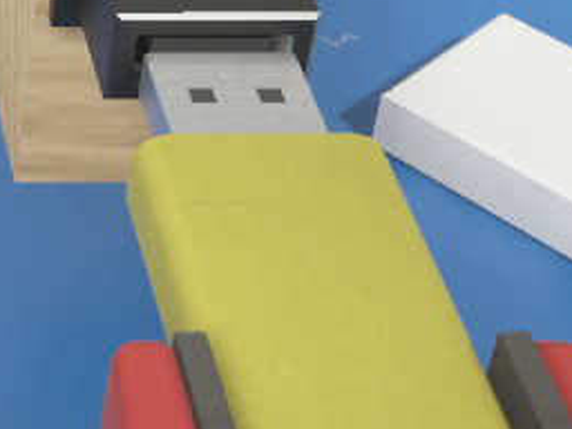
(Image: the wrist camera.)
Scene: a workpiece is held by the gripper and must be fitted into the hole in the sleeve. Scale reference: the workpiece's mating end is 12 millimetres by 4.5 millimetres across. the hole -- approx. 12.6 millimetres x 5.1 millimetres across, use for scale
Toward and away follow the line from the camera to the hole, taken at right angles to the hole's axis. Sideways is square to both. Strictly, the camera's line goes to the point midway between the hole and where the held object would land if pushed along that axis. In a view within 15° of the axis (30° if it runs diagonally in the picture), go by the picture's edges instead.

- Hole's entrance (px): (211, 59)
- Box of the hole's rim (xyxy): [129, 34, 294, 84]
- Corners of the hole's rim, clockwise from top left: (137, 34), (294, 34), (284, 84), (129, 84)
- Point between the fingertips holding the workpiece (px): (334, 396)
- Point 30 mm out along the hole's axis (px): (311, 326)
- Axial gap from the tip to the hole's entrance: 1.5 mm
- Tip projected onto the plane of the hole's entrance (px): (211, 61)
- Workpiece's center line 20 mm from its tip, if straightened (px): (279, 244)
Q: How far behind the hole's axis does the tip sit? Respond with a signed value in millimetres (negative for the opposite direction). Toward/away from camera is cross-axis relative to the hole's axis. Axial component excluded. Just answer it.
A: 0.2
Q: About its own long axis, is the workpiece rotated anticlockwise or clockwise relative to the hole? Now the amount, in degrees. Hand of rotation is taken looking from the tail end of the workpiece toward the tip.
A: 0 degrees
